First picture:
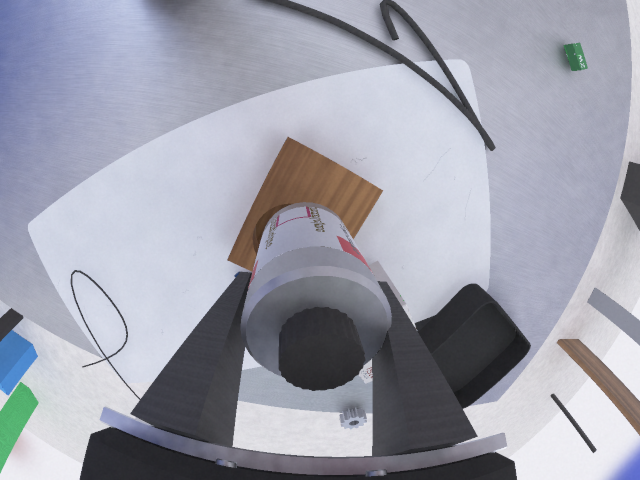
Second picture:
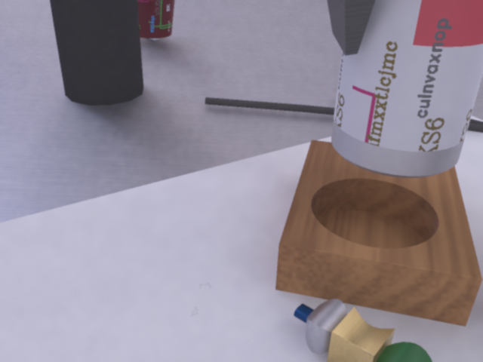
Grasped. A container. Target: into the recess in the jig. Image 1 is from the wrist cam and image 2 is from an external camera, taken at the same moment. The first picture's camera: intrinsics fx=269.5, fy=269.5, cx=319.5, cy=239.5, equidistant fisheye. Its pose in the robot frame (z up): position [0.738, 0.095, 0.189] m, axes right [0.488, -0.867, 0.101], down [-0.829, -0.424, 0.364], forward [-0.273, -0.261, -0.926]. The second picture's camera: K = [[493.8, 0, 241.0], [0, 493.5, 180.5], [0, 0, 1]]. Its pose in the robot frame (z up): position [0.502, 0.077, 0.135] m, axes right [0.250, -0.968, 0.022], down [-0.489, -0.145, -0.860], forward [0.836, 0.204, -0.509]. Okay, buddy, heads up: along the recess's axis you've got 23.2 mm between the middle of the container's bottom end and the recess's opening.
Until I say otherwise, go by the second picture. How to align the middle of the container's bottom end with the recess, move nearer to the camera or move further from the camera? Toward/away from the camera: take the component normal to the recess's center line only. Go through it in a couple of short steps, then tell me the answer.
The second picture: leading end at x=392, y=149, recess at x=373, y=209
The first picture: leading end at x=305, y=243, recess at x=290, y=241
Let g be the gap along the axis, d the offset away from the second picture's camera, and s the offset to the right in the second picture
s ≈ 2.9 mm
In the second picture it looks 25.3 mm out along the axis: 0.85 g + 0.53 d = 25.3
In the first picture it looks 1.4 mm out along the axis: 0.37 g - 0.79 d + 0.49 s = 1.4
Solving: g = 23.0 mm, d = 10.8 mm
=> nearer
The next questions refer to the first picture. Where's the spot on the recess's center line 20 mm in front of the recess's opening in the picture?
x=290, y=253
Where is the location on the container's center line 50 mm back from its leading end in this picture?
x=311, y=289
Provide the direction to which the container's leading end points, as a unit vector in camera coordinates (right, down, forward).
[-0.10, -0.37, 0.93]
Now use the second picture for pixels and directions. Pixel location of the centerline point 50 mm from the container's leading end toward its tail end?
x=418, y=22
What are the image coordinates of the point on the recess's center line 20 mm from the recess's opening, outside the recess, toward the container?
x=381, y=167
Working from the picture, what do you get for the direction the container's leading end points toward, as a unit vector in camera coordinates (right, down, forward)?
[-0.02, 0.86, 0.51]
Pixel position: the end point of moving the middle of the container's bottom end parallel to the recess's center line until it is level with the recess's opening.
x=382, y=197
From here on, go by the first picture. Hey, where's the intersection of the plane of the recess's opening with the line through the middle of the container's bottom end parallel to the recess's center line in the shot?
x=303, y=230
